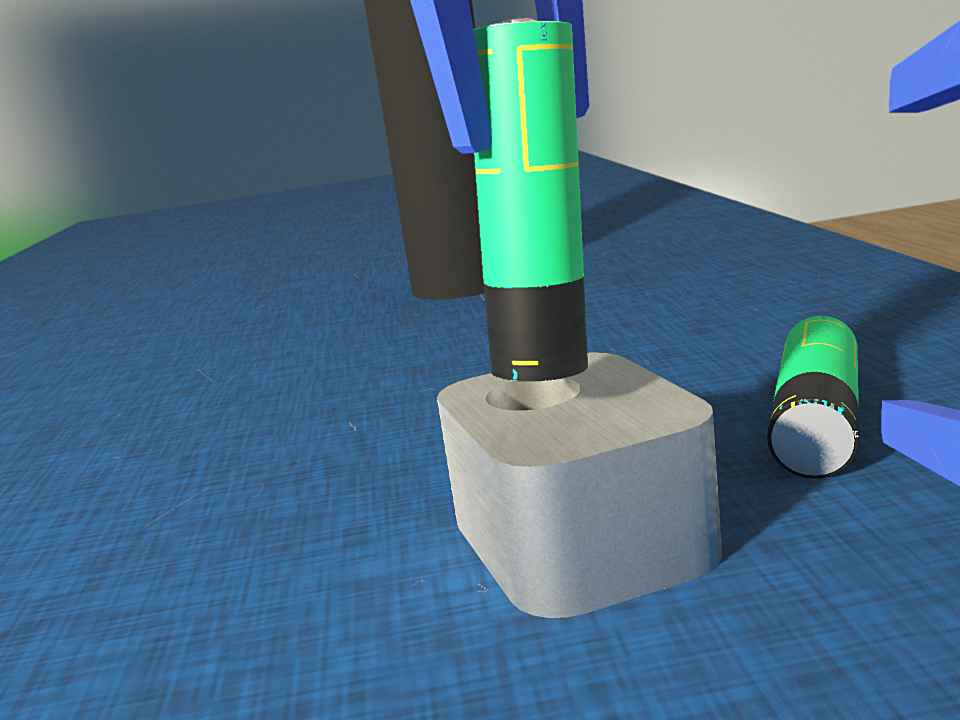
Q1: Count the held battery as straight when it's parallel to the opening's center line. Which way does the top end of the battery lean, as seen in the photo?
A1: Right
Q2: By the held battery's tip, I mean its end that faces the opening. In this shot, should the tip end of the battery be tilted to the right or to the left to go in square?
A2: It should be tilted to the right.
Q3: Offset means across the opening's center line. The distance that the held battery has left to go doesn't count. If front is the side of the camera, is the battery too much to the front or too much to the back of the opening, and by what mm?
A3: Too much to the front, 13.6 mm.
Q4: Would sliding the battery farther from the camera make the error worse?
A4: No
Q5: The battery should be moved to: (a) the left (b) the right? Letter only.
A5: a
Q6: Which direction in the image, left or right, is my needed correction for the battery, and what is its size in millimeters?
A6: Left, 2.0 mm
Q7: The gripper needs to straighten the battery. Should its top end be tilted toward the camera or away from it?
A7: toward
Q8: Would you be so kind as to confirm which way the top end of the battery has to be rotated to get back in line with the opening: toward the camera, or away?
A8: Toward
